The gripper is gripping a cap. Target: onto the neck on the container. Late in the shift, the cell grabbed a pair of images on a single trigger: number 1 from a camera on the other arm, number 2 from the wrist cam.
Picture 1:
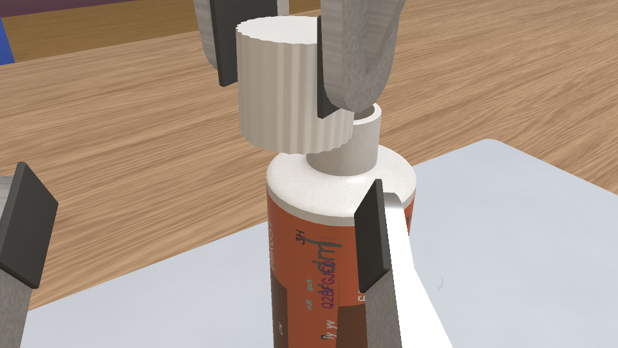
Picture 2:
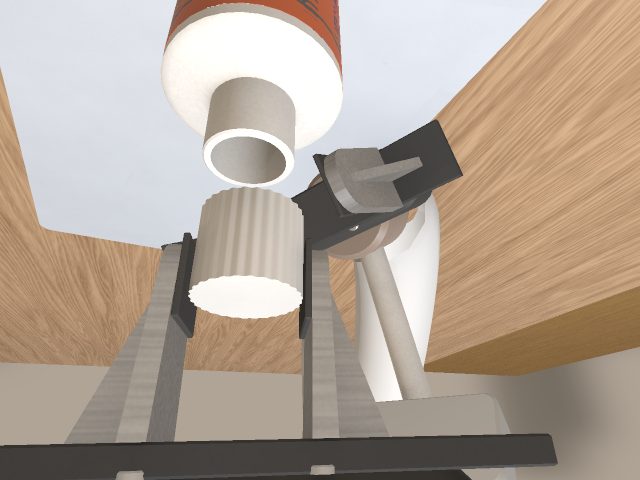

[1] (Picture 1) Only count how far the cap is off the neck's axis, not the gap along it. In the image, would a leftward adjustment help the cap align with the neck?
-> No
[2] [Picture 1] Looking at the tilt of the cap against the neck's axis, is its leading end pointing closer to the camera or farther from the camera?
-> Closer
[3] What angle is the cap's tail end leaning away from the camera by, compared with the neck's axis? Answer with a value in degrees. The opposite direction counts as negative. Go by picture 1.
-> 2
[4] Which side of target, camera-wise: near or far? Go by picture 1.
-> Near.
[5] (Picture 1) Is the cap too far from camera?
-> No
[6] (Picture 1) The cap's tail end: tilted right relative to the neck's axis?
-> Yes
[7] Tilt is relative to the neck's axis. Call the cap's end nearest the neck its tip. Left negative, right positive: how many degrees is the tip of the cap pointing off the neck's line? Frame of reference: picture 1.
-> -2°
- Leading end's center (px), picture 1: (296,129)
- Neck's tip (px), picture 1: (344,107)
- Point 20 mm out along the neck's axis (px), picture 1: (347,34)
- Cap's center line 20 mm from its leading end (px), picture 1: (298,45)
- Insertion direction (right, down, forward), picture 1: [-0.01, 0.86, 0.52]
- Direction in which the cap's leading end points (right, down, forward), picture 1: [-0.04, 0.87, 0.49]
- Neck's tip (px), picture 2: (248,162)
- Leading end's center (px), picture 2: (253,217)
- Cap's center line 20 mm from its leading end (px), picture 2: (248,285)
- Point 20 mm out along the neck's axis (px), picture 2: (241,239)
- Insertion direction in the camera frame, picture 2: [-0.03, -0.88, 0.47]
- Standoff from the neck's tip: 1.8 mm
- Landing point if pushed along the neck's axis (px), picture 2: (253,211)
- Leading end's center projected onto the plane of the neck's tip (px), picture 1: (296,135)
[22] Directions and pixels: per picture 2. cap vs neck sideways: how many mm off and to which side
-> 2.2 mm, right
